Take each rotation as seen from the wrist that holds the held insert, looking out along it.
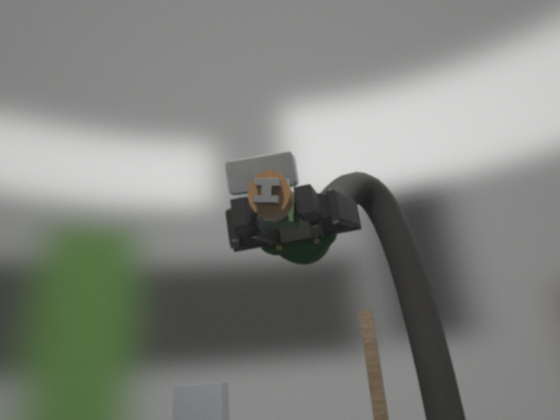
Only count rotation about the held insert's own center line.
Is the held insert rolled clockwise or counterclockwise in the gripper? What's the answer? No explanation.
Counterclockwise
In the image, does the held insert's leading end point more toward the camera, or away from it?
Toward
